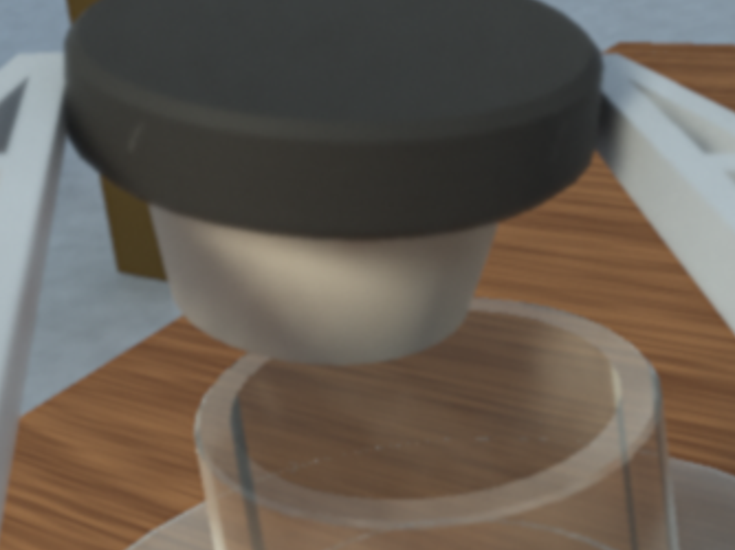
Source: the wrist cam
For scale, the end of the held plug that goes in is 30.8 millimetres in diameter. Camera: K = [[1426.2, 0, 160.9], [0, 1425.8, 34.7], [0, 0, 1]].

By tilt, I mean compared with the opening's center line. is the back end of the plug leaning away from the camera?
no
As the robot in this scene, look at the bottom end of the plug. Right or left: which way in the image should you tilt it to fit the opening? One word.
right
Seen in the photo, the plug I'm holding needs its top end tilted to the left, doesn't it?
Yes
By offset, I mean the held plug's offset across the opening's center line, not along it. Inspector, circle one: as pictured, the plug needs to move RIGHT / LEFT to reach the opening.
Right
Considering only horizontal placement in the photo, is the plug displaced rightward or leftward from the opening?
It's displaced leftward.
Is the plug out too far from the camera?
Yes
